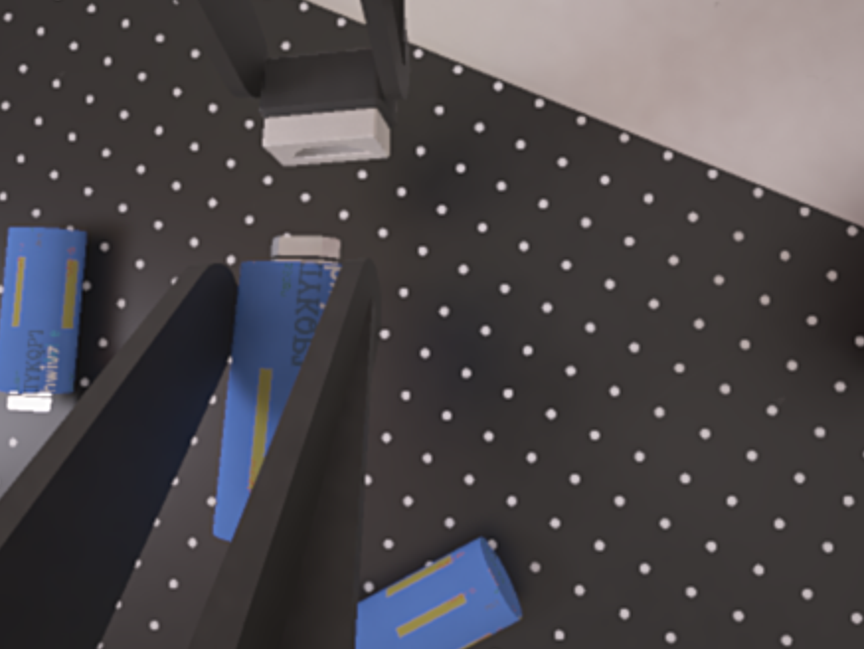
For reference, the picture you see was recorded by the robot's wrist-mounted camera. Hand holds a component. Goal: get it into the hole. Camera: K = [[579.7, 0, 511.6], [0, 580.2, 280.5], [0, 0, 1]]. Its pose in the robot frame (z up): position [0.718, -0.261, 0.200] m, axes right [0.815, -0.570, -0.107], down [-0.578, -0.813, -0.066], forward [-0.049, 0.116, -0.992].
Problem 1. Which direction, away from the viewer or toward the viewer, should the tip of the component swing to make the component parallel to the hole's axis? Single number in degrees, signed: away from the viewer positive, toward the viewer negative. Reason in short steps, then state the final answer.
If it were straight, the component would be seen about 70° from end-on
It's seen about 80° from end-on
Its tail end leans 80 - 70 = 10° away from the viewer, so its tip points toward the viewer
So: 10
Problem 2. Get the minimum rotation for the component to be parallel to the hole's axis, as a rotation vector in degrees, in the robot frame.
[-7, 5, 5]
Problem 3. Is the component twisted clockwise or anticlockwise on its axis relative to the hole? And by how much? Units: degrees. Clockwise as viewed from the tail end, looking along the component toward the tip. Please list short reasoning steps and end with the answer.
Across its tip, its midline runs from (273, 236) to (334, 238)
Matched to the hole, that would run from (273, 236) to (334, 238)
So it's rolled about 0°
So: 0°
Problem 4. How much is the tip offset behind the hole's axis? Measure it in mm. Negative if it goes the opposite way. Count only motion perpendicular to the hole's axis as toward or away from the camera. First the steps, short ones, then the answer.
Tip at (303, 237), hole at (327, 152)
Gap along the axis ≈ 24.9 mm
Pushed straight in, it lands at (312, 131)
Its miss has a component of 18.4 px toward the viewer
Scale that way ≈ 2.16 px/mm
Offset = 18.4 / 2.16 = 8.5 mm
So: -8.5
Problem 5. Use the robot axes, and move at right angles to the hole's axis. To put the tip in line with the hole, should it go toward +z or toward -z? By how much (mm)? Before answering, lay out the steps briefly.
Move to the right ≈ 3.6 mm, along [0.71, -0.56, -0.43]
Move away from the viewer ≈ 8.5 mm, along [-0.48, 0.07, -0.88]
z: 3.6 × -0.43 + 8.5 × -0.88 = -9.0 mm
So: -z, 9.0 mm
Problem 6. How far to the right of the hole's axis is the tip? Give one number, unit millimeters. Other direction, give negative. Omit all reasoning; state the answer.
-3.6
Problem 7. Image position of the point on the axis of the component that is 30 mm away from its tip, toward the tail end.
(290, 383)
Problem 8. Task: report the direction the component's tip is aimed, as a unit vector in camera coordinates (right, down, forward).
[0.04, -0.99, 0.13]
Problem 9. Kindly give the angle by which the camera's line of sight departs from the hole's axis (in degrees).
62°
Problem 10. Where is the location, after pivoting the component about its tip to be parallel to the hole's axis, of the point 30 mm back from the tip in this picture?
(292, 383)
